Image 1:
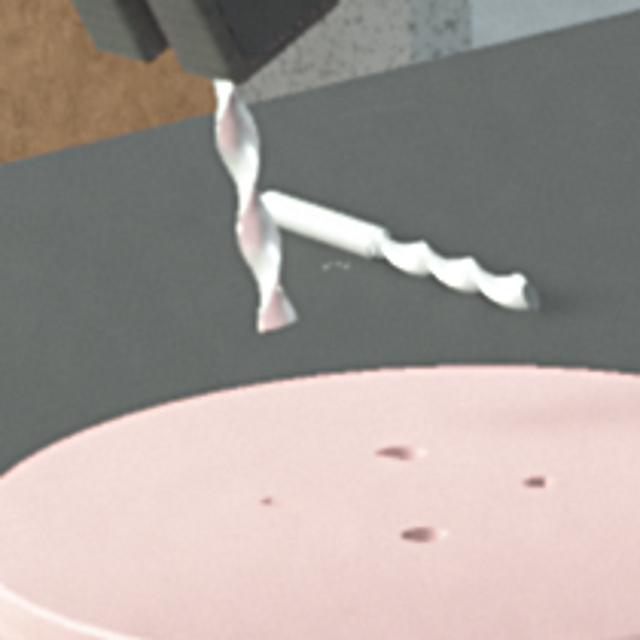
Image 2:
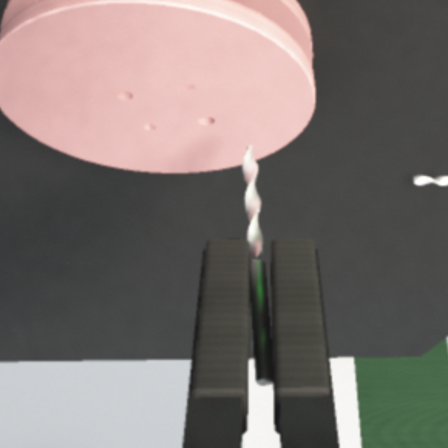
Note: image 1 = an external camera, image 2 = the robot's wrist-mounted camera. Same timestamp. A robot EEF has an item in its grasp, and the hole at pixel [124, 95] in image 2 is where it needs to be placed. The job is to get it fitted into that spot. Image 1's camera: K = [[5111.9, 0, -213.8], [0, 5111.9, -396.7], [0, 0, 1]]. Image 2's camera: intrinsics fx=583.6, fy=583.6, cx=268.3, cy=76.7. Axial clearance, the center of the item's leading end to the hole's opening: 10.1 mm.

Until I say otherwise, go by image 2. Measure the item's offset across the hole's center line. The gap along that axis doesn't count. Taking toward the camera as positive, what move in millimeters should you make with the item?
4 mm
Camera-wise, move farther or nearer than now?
Nearer
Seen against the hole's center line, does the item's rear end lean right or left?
right
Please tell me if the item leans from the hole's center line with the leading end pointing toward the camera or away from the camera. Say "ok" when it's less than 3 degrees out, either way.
away
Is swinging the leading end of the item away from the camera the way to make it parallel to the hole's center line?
no
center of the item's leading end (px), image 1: (278, 324)
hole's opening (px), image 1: (423, 534)
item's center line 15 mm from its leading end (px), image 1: (241, 158)
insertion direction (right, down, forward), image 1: [0.08, 0.99, 0.14]
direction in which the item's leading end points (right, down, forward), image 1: [0.22, 0.97, 0.14]
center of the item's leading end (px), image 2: (249, 149)
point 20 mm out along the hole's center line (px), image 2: (112, 175)
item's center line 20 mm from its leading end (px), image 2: (254, 229)
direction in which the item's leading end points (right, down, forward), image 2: [-0.08, -0.75, 0.65]
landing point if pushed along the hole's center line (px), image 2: (249, 112)
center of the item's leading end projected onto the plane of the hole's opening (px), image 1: (286, 437)
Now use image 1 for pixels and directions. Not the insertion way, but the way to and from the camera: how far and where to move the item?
28 mm closer to the camera
